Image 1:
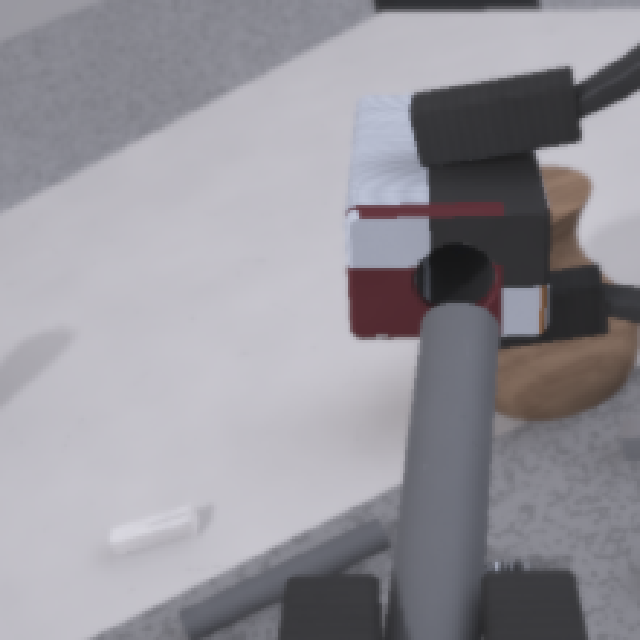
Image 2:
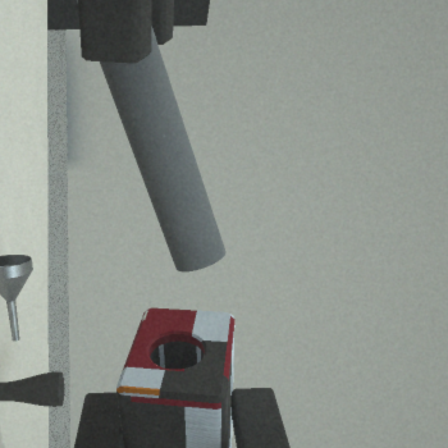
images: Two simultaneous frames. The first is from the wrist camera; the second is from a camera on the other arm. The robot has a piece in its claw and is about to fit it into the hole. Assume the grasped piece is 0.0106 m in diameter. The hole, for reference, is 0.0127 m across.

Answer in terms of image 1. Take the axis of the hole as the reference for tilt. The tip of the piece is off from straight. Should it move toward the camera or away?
away
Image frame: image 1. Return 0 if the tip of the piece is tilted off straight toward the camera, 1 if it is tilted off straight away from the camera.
0
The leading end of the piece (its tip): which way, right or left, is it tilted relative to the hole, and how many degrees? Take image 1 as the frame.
Right, 7°
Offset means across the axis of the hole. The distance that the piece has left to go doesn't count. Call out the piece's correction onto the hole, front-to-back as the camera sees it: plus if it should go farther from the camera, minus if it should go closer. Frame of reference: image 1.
+5.8 mm
